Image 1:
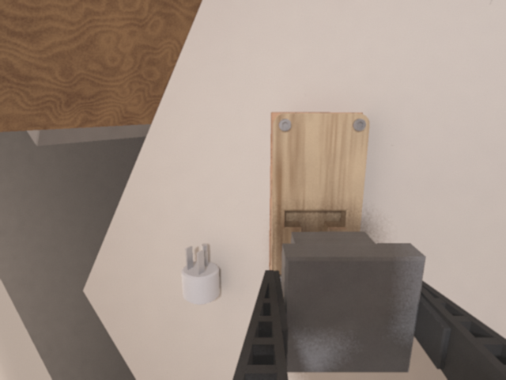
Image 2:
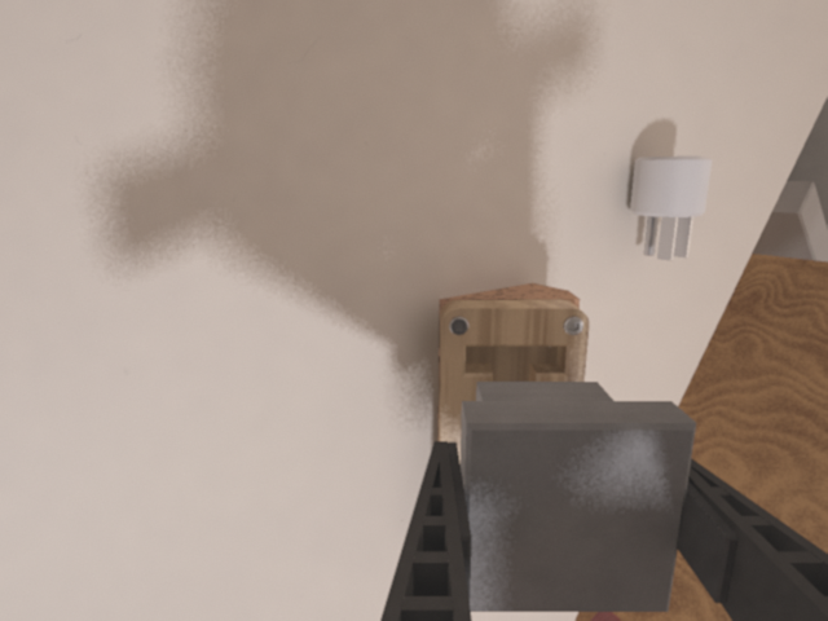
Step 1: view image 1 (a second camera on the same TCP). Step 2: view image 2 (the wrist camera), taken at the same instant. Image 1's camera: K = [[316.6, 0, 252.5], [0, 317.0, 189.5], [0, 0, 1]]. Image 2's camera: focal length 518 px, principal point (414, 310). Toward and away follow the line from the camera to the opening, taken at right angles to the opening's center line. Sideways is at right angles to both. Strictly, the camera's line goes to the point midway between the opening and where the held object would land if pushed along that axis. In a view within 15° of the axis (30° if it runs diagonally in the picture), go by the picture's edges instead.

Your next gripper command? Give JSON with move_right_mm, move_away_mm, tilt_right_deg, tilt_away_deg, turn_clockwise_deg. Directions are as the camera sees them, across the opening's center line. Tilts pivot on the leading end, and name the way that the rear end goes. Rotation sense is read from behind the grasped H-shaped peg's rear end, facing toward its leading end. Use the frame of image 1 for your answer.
{"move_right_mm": 0.0, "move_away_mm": 0.1, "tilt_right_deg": 0, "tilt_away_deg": 0, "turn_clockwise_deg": 0}
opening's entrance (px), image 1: (314, 239)
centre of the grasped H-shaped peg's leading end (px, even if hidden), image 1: (325, 264)
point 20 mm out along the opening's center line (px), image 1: (322, 256)
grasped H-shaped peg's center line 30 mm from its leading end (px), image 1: (343, 302)
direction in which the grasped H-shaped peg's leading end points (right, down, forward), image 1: [0.00, -0.25, 0.97]
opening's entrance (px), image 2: (514, 393)
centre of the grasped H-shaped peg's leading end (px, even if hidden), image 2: (532, 434)
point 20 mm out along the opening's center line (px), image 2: (526, 421)
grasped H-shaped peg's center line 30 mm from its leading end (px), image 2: (561, 497)
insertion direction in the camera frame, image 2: [0.00, -0.25, 0.97]
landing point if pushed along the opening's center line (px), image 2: (514, 394)
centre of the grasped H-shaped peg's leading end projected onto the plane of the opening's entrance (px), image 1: (314, 239)

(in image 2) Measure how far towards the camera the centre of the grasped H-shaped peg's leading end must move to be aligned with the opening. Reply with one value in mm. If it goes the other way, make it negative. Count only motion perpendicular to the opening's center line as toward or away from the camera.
0.1
